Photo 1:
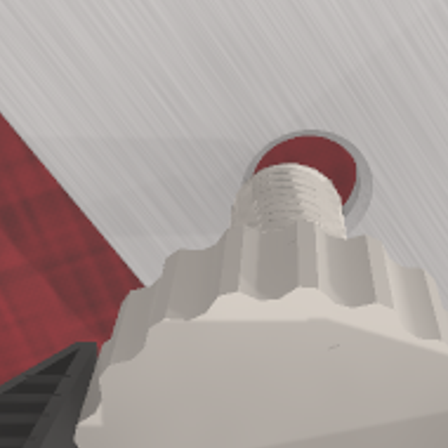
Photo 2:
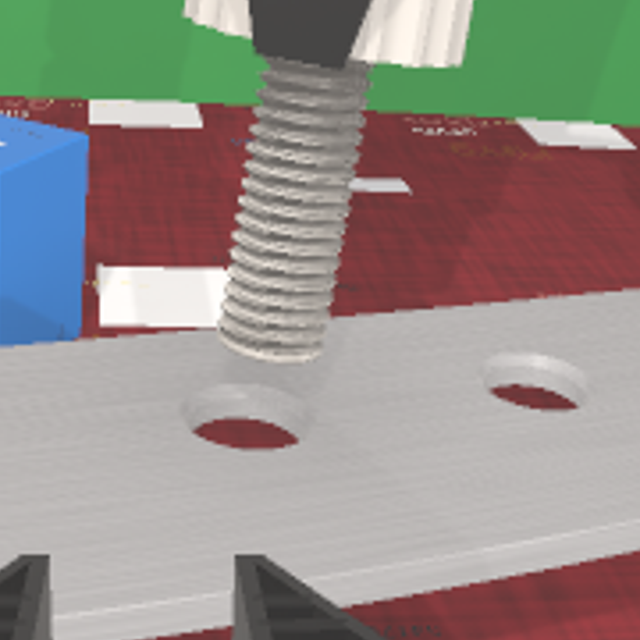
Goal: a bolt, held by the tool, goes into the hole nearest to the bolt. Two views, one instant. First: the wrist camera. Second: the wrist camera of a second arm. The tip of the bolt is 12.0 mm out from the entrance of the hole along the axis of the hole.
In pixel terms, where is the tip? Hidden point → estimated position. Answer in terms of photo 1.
[287, 213]
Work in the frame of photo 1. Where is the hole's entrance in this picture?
[307, 191]
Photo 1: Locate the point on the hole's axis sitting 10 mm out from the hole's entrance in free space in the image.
[314, 215]
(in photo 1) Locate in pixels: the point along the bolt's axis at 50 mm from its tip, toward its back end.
[287, 368]
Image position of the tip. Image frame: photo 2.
[268, 345]
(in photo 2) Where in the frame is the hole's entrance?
[247, 415]
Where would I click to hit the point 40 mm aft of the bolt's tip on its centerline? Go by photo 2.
[307, 128]
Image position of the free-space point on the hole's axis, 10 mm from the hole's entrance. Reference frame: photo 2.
[252, 365]
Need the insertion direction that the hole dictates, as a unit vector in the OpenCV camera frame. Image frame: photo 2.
[-0.05, 0.92, 0.40]
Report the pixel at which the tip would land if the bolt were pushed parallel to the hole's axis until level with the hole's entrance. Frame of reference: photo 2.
[262, 404]
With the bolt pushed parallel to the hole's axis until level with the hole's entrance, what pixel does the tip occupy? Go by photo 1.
[280, 183]
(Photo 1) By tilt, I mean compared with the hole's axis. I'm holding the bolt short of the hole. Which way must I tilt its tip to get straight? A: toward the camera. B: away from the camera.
A
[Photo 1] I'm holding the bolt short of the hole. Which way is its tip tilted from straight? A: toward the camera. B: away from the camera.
B
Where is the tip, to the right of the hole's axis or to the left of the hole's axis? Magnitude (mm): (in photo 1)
Left, 5 mm
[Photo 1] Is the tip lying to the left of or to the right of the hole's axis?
Left
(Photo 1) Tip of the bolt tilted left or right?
Right
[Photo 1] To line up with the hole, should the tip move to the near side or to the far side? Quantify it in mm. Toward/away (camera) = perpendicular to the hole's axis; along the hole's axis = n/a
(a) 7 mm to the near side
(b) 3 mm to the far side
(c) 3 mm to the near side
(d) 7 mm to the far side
b
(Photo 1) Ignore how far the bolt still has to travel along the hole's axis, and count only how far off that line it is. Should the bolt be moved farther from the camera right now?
Yes
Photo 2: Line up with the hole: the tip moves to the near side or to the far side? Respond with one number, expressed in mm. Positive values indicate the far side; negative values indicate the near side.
-5
